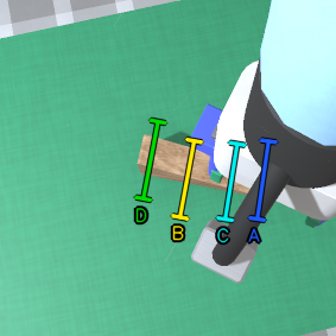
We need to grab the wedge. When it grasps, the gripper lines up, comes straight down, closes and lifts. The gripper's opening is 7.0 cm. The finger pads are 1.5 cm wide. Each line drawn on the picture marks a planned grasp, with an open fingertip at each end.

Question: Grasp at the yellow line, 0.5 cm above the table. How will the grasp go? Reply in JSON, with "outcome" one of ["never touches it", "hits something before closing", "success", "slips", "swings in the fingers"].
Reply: {"outcome": "success"}
